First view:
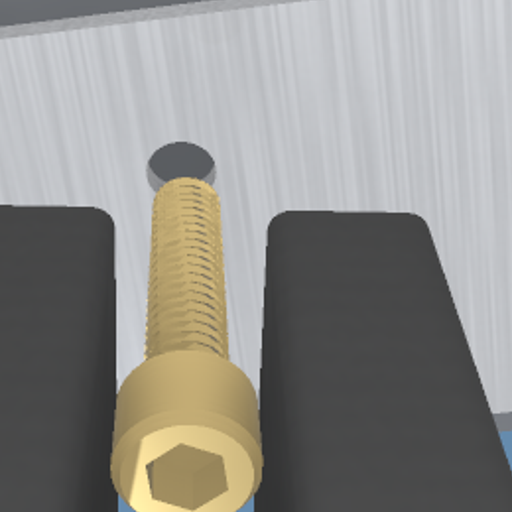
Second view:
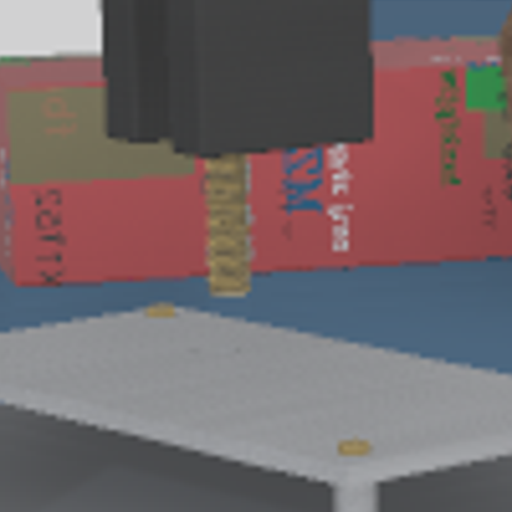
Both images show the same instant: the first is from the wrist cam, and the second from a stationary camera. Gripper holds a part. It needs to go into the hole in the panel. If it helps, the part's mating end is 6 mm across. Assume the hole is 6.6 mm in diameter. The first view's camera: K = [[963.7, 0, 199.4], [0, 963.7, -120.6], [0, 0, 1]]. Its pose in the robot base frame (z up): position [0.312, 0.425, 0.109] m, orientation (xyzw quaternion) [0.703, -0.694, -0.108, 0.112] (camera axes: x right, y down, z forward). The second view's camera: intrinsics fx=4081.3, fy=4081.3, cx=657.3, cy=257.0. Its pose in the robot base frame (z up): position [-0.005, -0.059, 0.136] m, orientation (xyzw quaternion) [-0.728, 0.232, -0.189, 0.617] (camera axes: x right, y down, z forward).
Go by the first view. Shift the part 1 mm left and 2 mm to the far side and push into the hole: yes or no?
Yes. It's already straight, so go ahead.
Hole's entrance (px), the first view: [181, 172]
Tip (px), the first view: [186, 204]
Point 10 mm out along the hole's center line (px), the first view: [179, 242]
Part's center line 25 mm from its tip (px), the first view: [186, 458]
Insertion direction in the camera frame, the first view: [0.00, -0.31, 0.95]
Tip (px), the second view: [229, 291]
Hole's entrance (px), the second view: [215, 349]
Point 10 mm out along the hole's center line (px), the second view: [212, 277]
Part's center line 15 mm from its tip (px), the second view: [227, 183]
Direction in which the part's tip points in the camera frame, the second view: [0.00, 0.98, 0.18]
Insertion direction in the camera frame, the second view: [0.01, 0.99, 0.17]
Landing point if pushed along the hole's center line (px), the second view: [231, 348]
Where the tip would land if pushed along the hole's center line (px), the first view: [187, 152]
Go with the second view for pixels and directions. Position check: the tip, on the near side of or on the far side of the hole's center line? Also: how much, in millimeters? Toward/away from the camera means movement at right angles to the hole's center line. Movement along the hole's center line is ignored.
Far side, 1 mm
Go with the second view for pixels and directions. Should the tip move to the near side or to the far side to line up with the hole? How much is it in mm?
Near side, 1 mm
